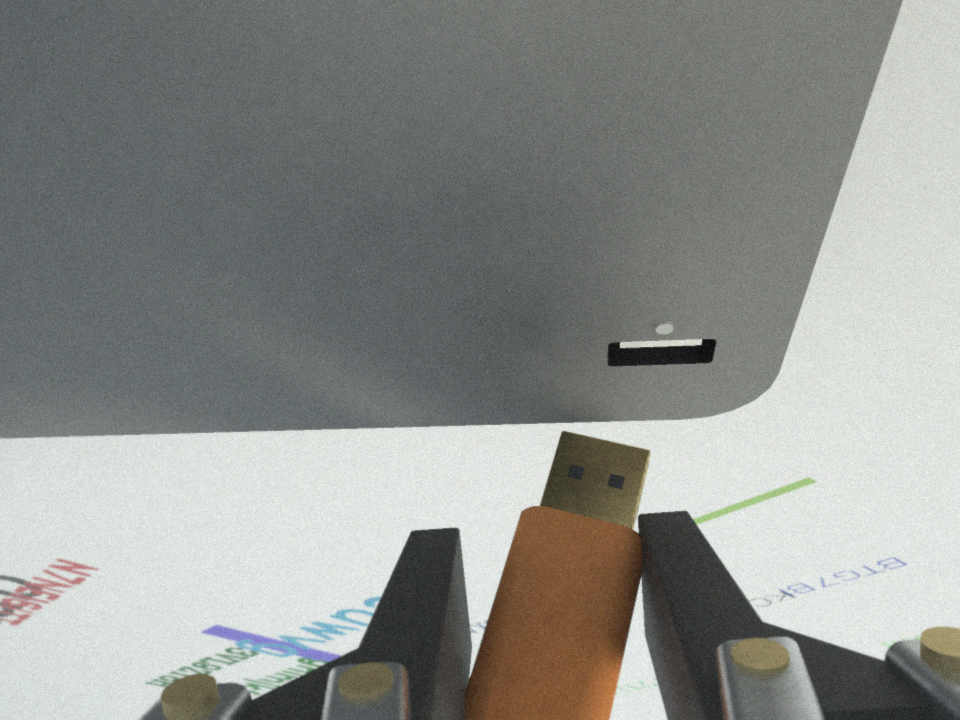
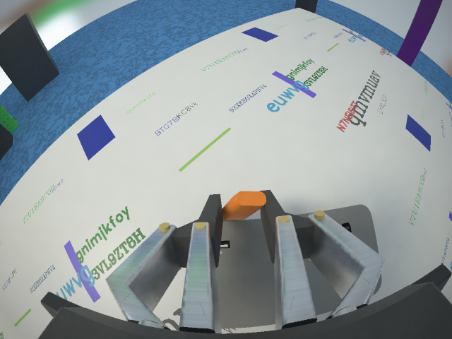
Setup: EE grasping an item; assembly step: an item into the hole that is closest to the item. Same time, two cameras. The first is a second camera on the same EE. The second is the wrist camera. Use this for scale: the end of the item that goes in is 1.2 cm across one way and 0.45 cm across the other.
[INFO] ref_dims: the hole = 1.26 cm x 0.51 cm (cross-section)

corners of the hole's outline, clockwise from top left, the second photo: (210, 241), (229, 240), (230, 248), (210, 248)
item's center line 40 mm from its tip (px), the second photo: (250, 199)
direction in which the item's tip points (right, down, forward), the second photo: [-0.24, 0.50, 0.83]
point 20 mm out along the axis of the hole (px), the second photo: (218, 241)
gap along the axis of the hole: 3.3 mm
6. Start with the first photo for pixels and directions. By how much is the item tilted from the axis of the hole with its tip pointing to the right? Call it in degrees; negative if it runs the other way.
16
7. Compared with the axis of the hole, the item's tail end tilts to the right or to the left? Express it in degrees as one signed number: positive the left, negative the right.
16
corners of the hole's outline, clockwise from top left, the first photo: (608, 342), (717, 338), (712, 363), (607, 366)
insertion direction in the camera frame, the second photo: [0.04, 0.50, 0.86]
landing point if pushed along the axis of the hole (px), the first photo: (604, 425)
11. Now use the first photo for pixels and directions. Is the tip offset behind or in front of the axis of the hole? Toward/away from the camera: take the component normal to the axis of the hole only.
behind
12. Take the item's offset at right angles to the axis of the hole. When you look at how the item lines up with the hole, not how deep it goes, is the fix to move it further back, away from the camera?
No
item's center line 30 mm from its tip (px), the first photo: (547, 667)
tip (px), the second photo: (228, 218)
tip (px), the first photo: (605, 447)
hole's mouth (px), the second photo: (220, 244)
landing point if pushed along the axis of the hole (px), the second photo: (228, 219)
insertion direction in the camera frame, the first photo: [0.03, -0.83, 0.56]
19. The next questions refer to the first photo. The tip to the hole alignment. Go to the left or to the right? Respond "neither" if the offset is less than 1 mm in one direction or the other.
right
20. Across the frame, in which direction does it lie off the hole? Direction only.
left
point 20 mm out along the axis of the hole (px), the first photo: (677, 506)
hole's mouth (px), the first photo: (660, 353)
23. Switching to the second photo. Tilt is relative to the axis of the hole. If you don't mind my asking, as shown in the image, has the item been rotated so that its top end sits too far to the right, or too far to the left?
Its top end sits 16° too far to the right.
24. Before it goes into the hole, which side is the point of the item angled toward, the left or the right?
It's angled toward the left.
